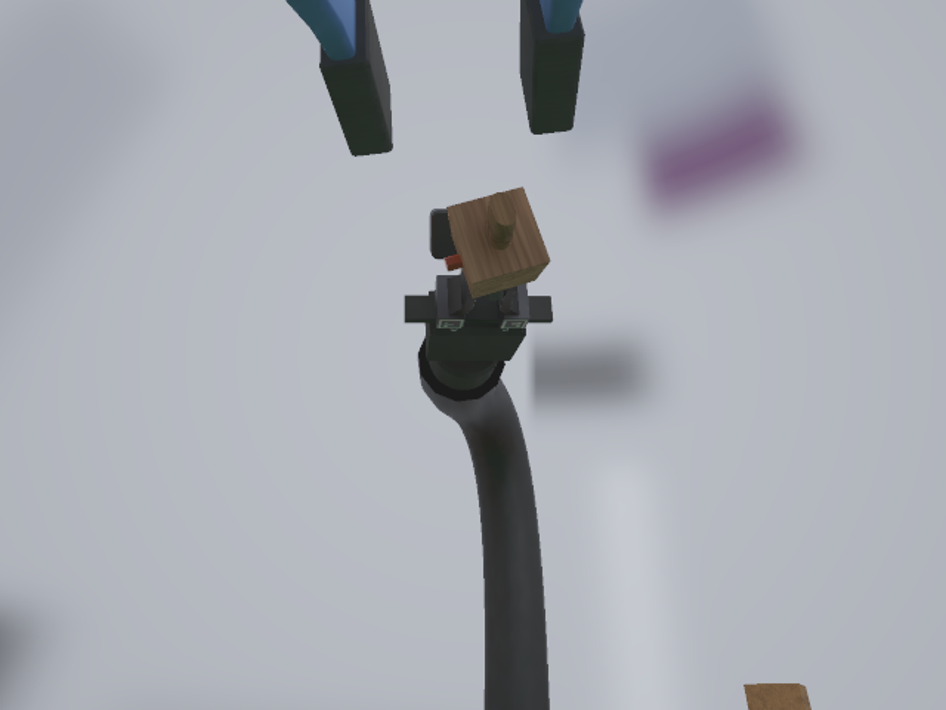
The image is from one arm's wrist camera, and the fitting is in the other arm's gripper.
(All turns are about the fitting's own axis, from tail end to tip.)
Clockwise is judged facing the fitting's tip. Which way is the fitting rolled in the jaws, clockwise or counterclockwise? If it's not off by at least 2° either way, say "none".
counterclockwise

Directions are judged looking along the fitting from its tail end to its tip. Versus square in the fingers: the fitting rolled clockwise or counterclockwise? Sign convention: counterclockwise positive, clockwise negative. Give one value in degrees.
-15
